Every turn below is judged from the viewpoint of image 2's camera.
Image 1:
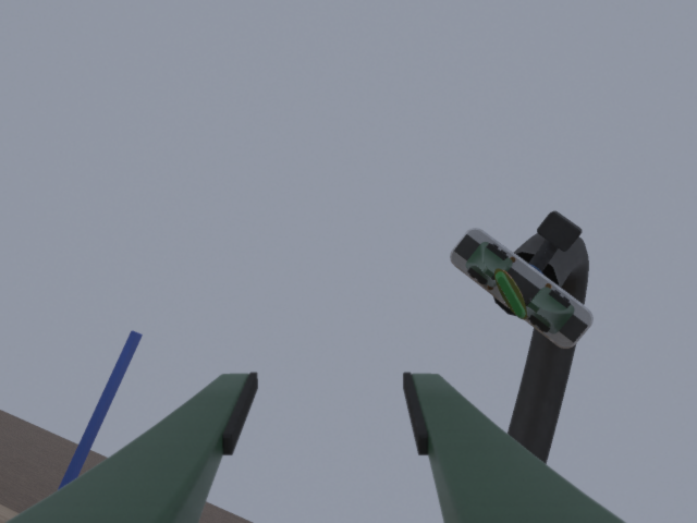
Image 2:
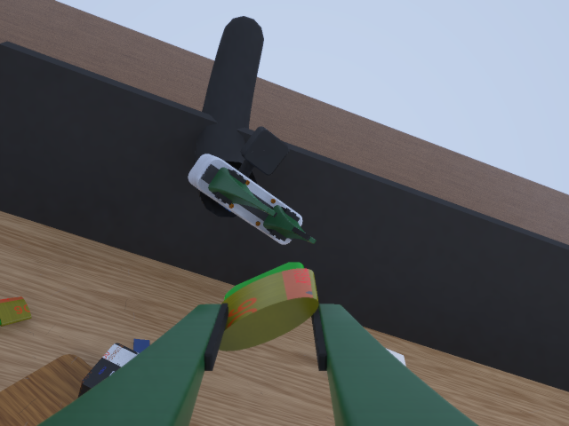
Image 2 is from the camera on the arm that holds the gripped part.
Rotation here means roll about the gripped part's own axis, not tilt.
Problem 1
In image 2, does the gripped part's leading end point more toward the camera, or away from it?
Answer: Away
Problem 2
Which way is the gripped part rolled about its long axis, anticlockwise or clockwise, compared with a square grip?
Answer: Anticlockwise
